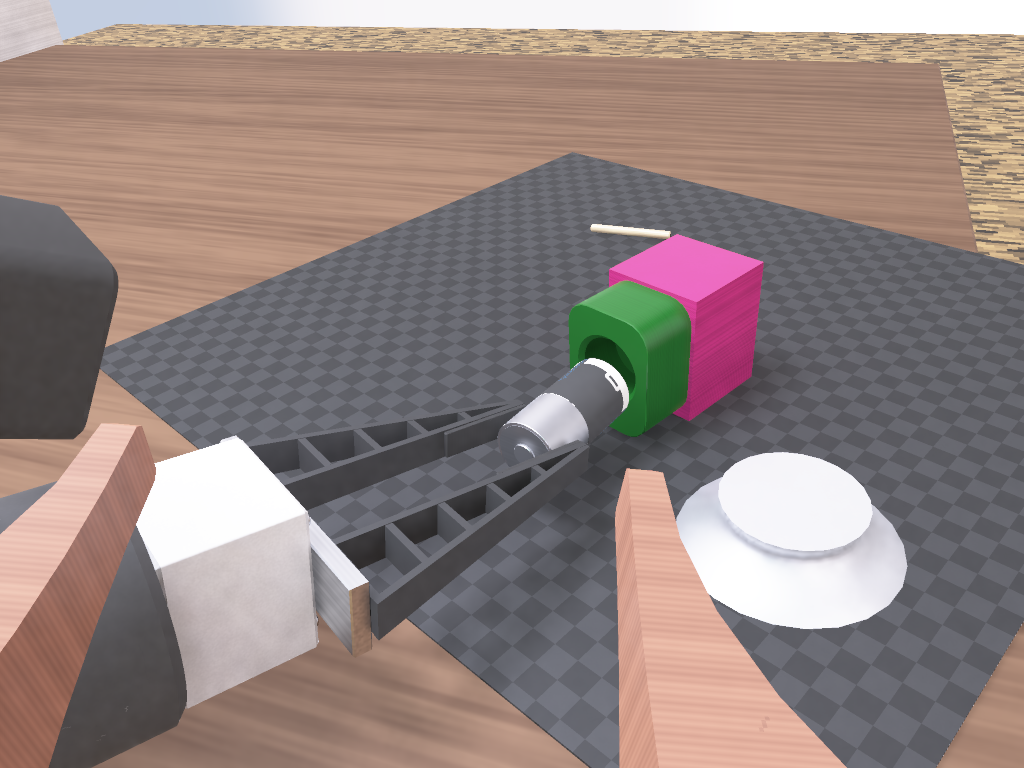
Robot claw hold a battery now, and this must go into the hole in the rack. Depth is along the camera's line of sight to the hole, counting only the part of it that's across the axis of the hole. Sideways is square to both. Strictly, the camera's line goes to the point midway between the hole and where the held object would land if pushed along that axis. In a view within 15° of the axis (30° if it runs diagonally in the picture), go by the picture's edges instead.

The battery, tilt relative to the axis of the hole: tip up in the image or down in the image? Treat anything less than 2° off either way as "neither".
Up

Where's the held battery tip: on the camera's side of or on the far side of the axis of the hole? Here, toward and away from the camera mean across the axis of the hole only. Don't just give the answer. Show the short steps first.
Tip at [601, 387], hole at [606, 370]
Gap along the axis ≈ 10.1 mm
Pushed straight in, it lands at [617, 376]
Its miss has a component of 6.4 px towards the camera
Scale that way ≈ 1.58 px/mm
Offset = 6.4 / 1.58 = 4.1 mm
Answer: Camera's side

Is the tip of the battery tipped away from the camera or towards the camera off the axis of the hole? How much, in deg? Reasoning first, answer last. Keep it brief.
Tip at [601, 387]
50 mm back along its center line: [525, 454]
If it were straight, that would be at [508, 445]
The difference has a component of 8.4 px towards the camera
At about 1.44 px/mm, that's 8.4 / 1.44 = 5.8 mm
Its tail end leans asin(5.8 / 50) = 7° that way, so its tip points away from the camera
Answer: Away, 7°

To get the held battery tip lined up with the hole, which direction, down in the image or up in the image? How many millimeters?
Up, 4.6 mm

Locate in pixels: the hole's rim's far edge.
[589, 381]

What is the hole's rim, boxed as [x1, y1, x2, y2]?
[581, 339, 632, 400]

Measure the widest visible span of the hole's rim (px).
67 px

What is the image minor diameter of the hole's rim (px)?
42 px

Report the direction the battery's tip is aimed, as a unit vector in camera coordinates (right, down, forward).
[0.60, -0.47, 0.65]

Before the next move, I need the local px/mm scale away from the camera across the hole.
1.6

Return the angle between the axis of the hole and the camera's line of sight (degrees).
51°

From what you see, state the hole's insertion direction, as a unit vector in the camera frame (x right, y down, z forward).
[0.73, -0.41, 0.55]

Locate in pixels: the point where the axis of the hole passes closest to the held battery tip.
[589, 380]
